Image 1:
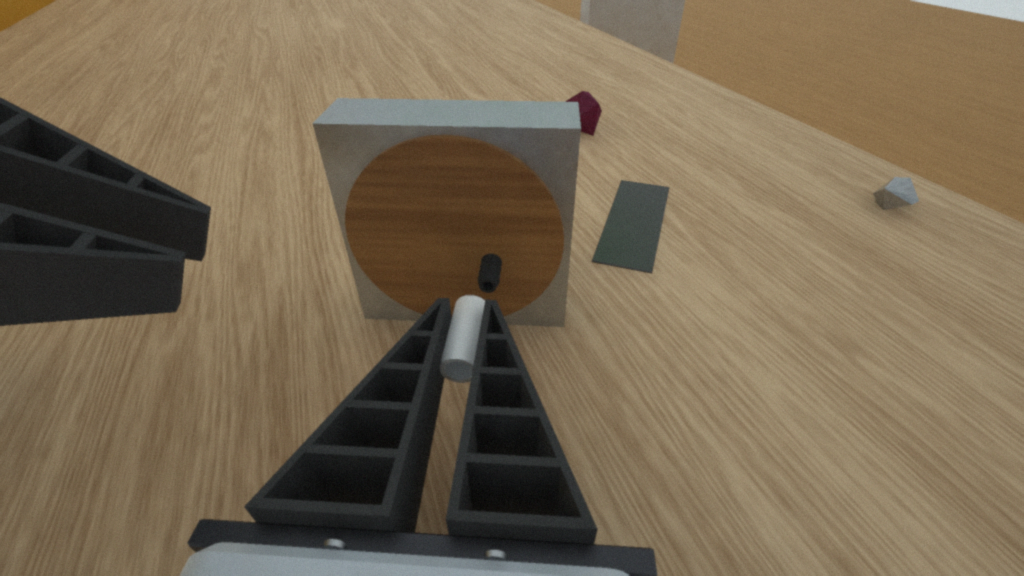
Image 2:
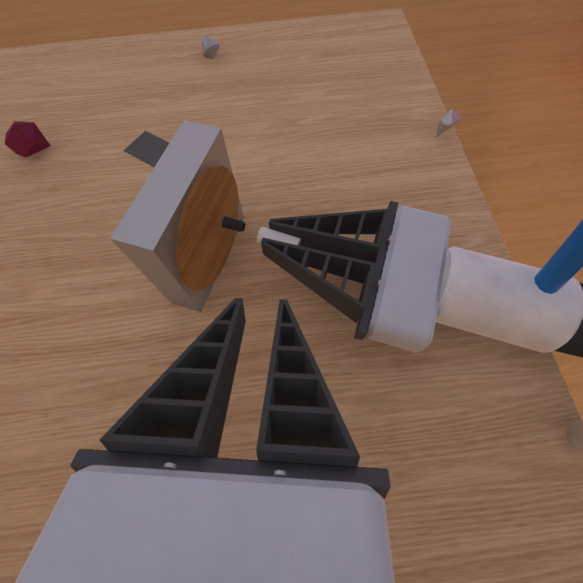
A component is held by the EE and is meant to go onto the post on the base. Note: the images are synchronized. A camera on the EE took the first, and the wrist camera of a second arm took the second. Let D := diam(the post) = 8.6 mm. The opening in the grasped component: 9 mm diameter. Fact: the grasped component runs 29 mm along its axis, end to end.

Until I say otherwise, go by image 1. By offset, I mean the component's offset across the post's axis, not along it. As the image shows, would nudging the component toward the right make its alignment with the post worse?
No

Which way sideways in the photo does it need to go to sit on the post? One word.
right

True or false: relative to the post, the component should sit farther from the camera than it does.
True

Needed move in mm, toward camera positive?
-0.9 mm

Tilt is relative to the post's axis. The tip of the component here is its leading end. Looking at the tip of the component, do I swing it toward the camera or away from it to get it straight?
Away

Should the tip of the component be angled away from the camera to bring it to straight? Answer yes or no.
yes
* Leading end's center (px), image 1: (472, 307)
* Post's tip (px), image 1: (487, 286)
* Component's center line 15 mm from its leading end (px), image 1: (465, 338)
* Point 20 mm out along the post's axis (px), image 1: (481, 322)
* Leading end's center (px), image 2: (259, 234)
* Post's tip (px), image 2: (243, 226)
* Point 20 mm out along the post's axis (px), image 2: (269, 233)
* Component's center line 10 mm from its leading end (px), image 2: (272, 238)
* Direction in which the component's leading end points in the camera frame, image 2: [-0.94, -0.31, 0.11]
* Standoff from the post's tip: 13.9 mm
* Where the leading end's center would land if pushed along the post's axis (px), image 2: (241, 230)
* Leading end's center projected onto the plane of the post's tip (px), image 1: (477, 282)

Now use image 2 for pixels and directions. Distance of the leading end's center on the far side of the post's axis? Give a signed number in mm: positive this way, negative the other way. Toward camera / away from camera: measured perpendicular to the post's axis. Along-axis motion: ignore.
-3.4
